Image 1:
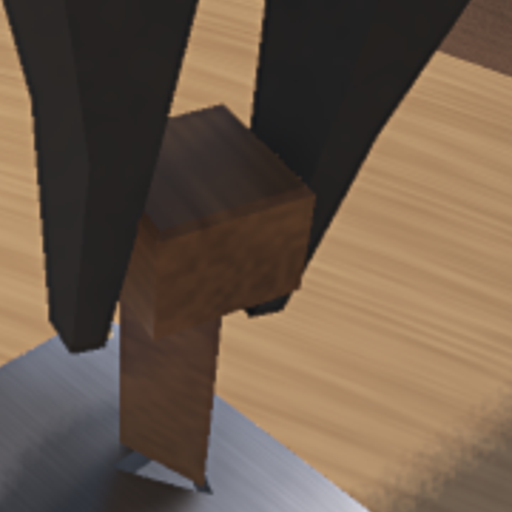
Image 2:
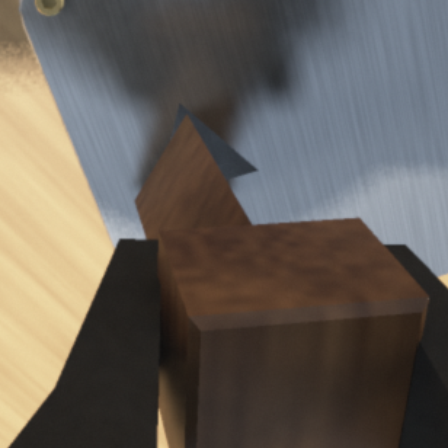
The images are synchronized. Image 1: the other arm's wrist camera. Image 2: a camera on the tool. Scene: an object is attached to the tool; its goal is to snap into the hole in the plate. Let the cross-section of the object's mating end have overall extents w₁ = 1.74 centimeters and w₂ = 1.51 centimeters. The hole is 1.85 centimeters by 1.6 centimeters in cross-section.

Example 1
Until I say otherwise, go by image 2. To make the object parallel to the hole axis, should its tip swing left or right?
right
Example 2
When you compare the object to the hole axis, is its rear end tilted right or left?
right
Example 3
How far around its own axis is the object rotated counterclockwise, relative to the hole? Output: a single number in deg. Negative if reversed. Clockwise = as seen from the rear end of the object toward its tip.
-18
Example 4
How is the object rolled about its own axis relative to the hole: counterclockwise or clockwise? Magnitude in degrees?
clockwise, 18 degrees
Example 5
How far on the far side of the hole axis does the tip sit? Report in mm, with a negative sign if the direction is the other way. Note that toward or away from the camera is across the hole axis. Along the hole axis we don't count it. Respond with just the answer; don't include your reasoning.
1.2
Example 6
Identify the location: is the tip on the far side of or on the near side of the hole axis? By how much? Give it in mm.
far side, 1.2 mm
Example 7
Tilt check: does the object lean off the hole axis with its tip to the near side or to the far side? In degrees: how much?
far side, 1 degree
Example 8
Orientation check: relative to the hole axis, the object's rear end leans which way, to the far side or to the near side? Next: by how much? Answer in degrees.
near side, 1 degree
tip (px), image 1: (176, 445)
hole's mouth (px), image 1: (169, 459)
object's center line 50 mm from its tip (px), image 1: (190, 227)
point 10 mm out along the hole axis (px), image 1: (177, 420)
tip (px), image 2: (185, 170)
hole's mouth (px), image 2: (197, 159)
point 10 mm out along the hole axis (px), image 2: (202, 185)
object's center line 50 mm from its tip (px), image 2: (270, 344)
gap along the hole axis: 1.1 mm
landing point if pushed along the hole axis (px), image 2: (184, 167)
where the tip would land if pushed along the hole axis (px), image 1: (175, 450)
